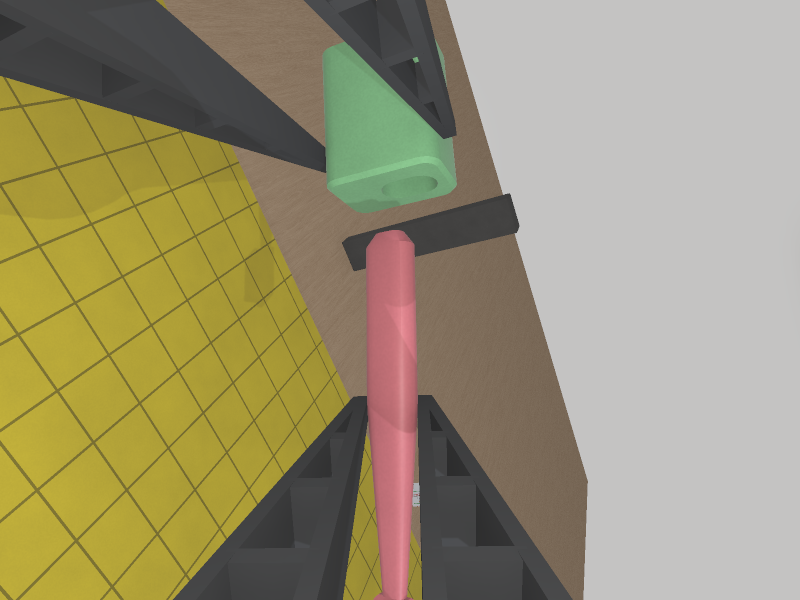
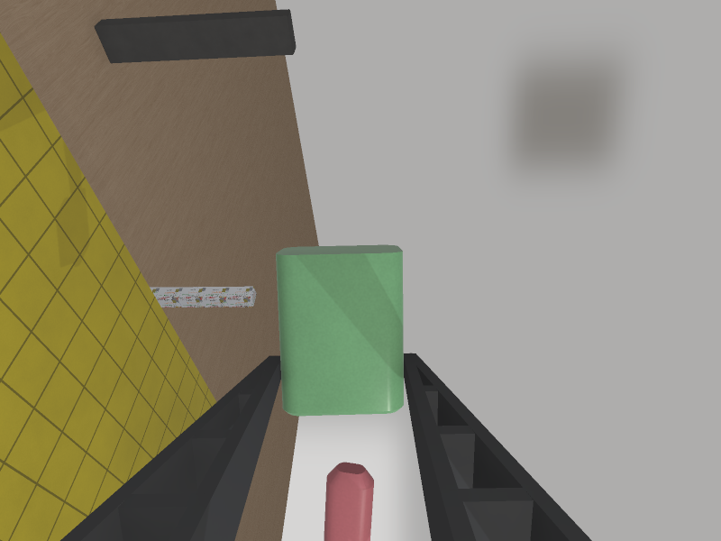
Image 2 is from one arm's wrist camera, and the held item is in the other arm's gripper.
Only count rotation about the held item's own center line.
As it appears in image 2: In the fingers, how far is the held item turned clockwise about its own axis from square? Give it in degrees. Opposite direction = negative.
31.3
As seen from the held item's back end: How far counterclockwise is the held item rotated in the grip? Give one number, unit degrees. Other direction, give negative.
31.3
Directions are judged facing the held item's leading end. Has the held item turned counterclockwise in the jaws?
no
